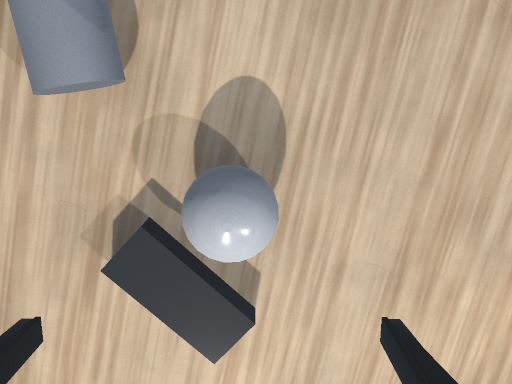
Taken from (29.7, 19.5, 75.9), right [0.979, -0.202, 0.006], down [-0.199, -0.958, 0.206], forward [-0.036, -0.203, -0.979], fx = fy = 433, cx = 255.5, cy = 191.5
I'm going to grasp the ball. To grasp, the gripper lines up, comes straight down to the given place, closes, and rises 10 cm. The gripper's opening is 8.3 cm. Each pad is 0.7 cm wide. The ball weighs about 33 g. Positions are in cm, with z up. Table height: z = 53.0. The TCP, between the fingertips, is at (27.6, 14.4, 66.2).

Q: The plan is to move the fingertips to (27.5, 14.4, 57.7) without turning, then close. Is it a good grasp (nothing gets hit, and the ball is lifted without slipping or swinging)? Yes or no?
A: No

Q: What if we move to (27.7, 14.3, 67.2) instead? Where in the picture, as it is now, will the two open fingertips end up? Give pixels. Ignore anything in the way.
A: (29, 354) and (399, 354)

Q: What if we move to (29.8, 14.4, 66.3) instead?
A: (129, 314) and (474, 314)

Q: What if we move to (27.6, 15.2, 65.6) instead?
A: (43, 287) and (369, 288)

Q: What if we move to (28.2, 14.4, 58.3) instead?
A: (146, 229) and (342, 230)
